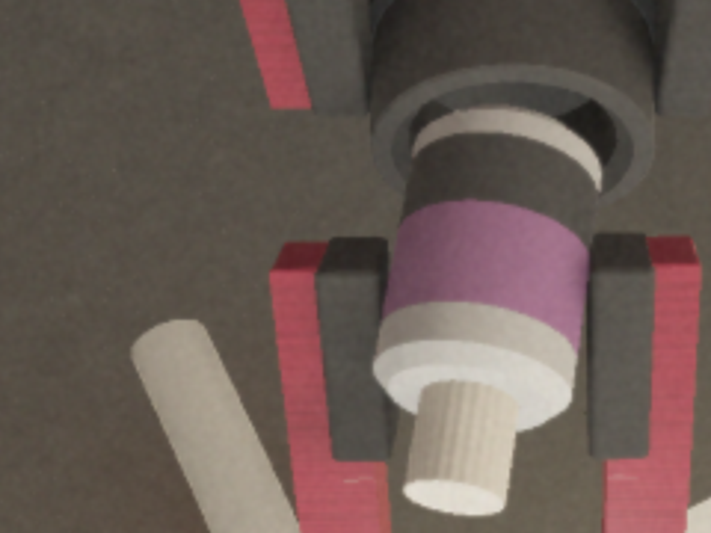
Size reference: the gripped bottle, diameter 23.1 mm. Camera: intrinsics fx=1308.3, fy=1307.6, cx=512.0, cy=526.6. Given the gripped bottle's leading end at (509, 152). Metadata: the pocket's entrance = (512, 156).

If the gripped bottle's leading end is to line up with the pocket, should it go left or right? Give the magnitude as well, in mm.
right, 0.4 mm
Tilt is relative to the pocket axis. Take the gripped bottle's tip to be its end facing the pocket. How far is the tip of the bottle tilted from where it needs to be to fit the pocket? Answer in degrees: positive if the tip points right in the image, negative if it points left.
+8°
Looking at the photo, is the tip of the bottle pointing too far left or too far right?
It's pointing too far right.
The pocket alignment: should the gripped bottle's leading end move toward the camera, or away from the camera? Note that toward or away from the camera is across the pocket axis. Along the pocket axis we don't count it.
away
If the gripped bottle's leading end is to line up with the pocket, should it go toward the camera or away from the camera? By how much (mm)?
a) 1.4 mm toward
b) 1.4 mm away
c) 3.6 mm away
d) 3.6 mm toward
c
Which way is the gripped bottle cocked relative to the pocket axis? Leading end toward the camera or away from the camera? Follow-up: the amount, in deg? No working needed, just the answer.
0°
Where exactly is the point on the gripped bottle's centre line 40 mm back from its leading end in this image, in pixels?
(460, 455)
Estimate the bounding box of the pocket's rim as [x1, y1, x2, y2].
[407, 92, 617, 210]
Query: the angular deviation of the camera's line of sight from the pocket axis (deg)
57°
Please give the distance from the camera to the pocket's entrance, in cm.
17.1 cm
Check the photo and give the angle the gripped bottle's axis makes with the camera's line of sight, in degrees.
57°
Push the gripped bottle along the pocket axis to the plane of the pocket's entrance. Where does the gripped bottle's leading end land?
(509, 139)
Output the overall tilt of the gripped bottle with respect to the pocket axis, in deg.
8°
